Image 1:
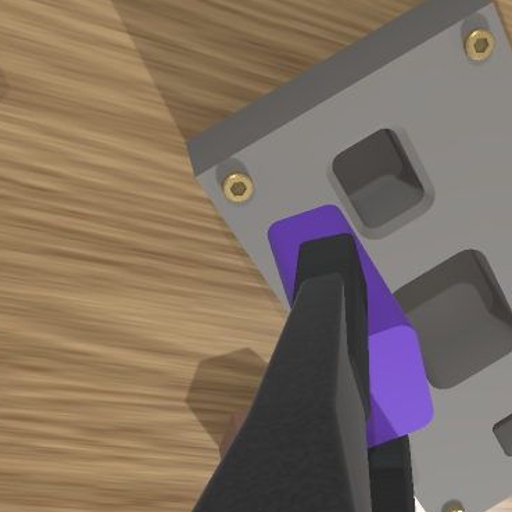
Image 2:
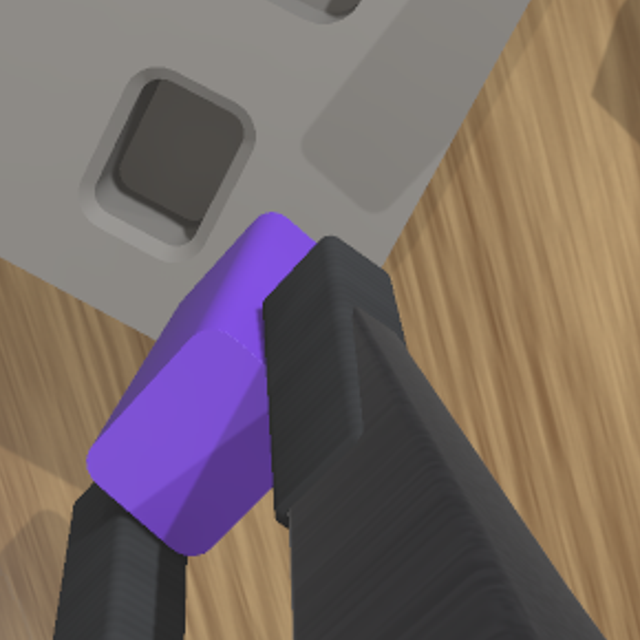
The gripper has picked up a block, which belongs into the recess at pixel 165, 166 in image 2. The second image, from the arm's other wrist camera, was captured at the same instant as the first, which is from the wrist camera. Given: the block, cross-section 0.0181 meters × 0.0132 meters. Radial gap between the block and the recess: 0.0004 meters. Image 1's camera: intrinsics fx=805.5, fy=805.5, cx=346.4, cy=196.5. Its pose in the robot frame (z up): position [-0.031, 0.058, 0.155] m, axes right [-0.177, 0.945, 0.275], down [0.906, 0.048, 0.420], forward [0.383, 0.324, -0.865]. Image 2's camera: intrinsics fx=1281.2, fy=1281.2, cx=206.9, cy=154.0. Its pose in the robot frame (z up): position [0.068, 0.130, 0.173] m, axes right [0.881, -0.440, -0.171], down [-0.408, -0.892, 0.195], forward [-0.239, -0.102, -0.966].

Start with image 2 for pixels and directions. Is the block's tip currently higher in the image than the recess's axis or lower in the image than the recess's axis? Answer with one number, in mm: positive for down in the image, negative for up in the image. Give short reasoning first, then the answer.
Tip at [262, 300], recess at [165, 166]
Gap along the axis ≈ 16.3 mm
Pushed straight in, it lands at [279, 259]
Its miss has a component of 88.9 px down in the image
Scale that way ≈ 7.9 px/mm
Offset = 88.9 / 7.9 = 11.3 mm
=> 11.3
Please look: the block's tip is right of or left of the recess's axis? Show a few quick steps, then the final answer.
Tip at [262, 300], recess at [165, 166]
Gap along the axis ≈ 16.3 mm
Pushed straight in, it lands at [279, 259]
Its miss has a component of 114.6 px right
Scale that way ≈ 8.04 px/mm
Offset = 114.6 / 8.04 = 14.3 mm
=> Right
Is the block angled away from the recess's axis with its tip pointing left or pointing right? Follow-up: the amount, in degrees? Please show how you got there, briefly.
Tip at [262, 300]
30 mm back along its center line: [216, 409]
If it were straight, that would be at [218, 404]
The difference has a component of 1.9 px left
At about 11.24 px/mm, that's 1.9 / 11.24 = 0.2 mm
Its tail end leans asin(0.2 / 30) = 0° that way
=> 0°
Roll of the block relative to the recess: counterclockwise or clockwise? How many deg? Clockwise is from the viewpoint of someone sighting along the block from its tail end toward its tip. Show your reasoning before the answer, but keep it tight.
Across its tip, its midline runs from [217, 261] to [307, 339]
Matched to the recess, that would run from [209, 272] to [315, 328]
So it's rolled about 14° clockwise
=> Clockwise, 14°
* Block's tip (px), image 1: [314, 257]
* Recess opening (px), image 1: [382, 183]
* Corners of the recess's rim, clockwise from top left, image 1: [329, 164], [393, 125], [431, 201], [371, 237]
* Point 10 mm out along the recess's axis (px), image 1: [399, 205]
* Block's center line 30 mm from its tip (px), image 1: [363, 358]
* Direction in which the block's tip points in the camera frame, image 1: [-0.27, -0.41, 0.87]
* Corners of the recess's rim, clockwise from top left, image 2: [147, 72], [250, 125], [182, 257], [83, 205]
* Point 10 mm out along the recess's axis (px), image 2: [147, 183]
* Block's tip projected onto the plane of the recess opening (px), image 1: [293, 215]
